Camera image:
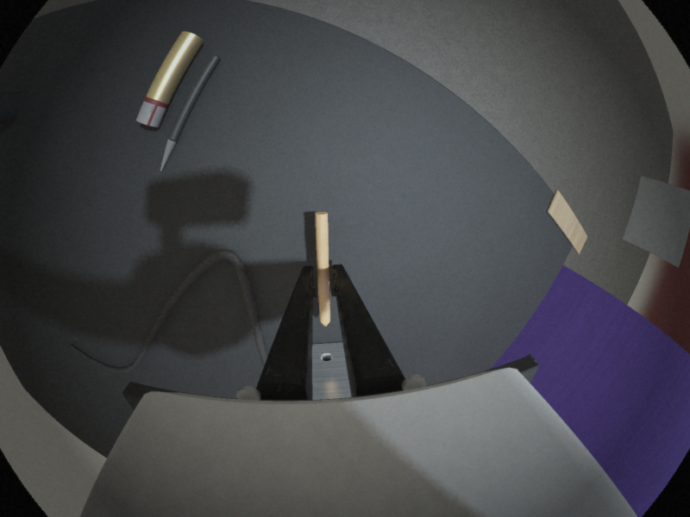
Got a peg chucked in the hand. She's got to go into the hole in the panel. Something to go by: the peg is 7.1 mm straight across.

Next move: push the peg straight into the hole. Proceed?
No. Move the peg 0.8 mm to the left and 1.3 mm nearer to the camera. Then slide it straight in.

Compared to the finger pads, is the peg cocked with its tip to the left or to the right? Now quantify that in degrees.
Left, 0.9 deg

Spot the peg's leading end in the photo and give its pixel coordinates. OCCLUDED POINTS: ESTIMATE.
[325, 325]

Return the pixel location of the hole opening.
[326, 357]

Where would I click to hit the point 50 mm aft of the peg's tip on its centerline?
[322, 258]

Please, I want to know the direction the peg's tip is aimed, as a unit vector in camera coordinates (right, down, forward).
[0.00, 0.92, 0.39]

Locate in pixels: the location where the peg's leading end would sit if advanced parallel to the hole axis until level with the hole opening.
[327, 355]

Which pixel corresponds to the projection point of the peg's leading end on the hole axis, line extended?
[324, 326]
